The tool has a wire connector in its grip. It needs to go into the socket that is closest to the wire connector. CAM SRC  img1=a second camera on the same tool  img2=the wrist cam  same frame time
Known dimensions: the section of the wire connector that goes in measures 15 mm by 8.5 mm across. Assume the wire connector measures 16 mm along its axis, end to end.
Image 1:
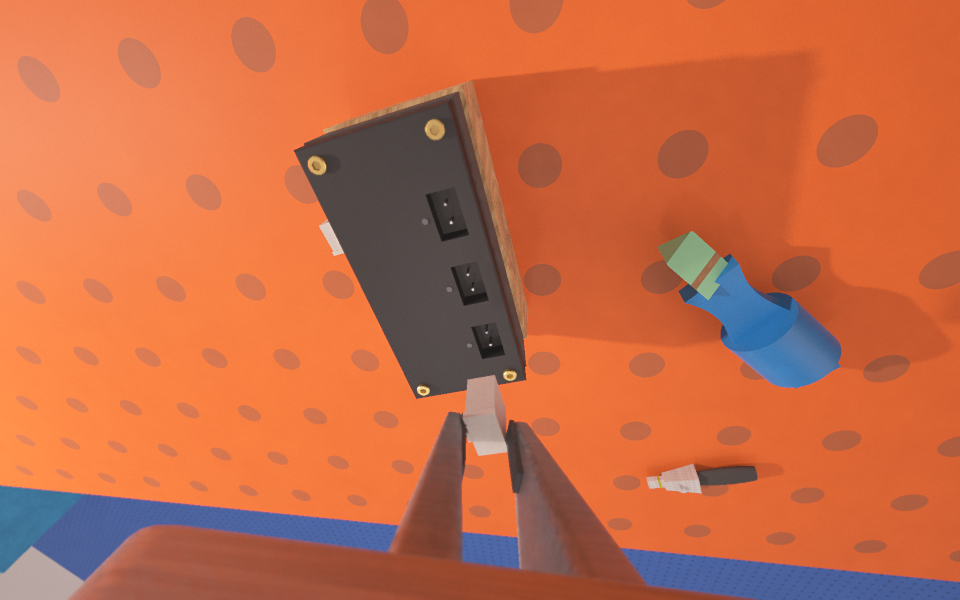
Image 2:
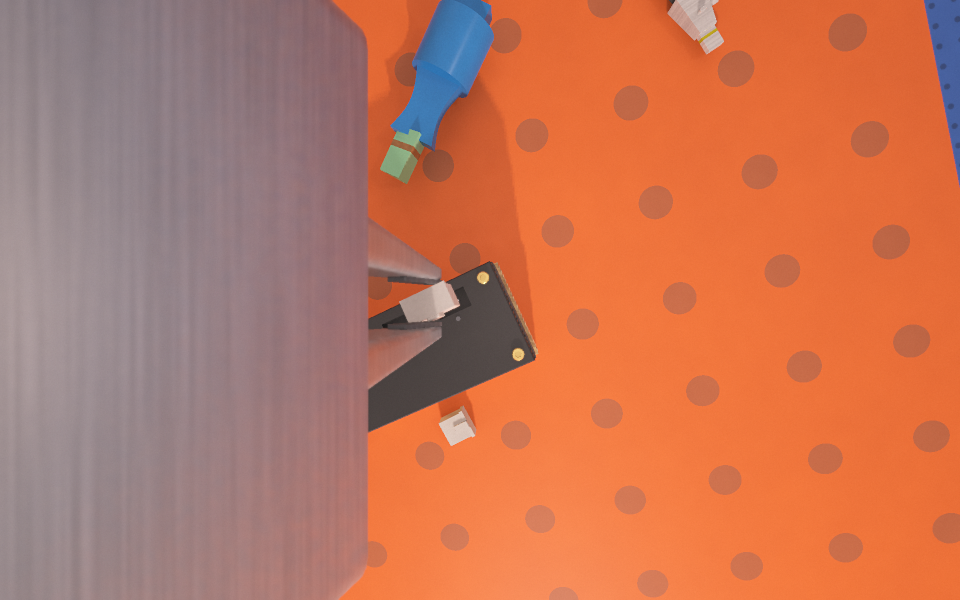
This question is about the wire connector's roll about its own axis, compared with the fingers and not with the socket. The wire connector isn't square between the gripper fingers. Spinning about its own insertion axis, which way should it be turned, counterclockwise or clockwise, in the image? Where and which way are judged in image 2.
clockwise

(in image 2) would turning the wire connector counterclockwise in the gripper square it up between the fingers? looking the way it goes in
no

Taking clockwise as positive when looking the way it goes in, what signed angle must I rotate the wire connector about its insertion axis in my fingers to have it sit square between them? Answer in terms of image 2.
25°
